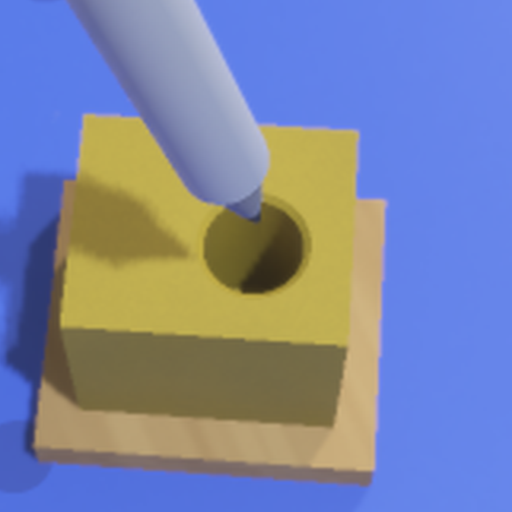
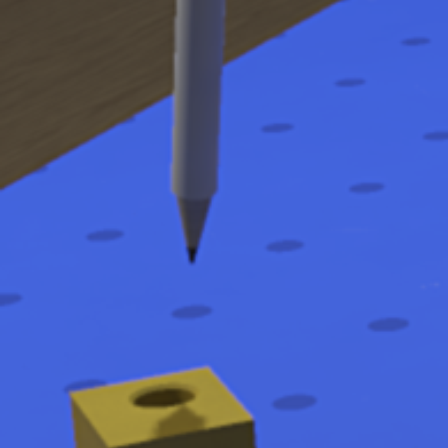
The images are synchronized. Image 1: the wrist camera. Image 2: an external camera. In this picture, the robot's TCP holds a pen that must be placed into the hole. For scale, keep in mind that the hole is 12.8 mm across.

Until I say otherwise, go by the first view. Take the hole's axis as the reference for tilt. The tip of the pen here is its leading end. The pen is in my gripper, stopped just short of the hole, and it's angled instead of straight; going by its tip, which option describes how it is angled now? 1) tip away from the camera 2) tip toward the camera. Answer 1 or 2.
1

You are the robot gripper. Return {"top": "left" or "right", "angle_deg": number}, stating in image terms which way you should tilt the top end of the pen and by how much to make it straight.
{"top": "right", "angle_deg": 12}

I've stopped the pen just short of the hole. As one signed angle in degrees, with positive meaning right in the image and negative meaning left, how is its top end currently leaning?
-12°

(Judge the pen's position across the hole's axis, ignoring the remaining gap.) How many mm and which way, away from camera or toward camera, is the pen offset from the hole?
8.4 mm toward the camera.
